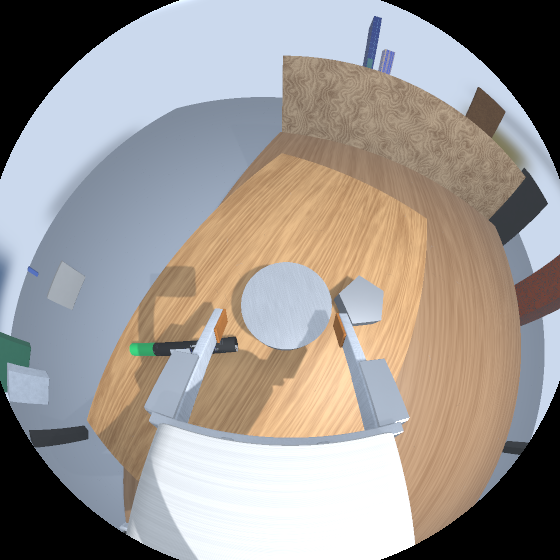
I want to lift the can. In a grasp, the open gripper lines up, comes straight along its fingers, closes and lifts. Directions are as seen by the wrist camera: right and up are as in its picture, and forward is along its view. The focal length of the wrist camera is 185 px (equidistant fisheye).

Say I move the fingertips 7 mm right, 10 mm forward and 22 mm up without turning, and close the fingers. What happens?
The fingers miss it, and close on air.

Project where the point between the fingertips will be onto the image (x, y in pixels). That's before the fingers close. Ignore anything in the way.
[288, 289]

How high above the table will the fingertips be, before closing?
55 mm
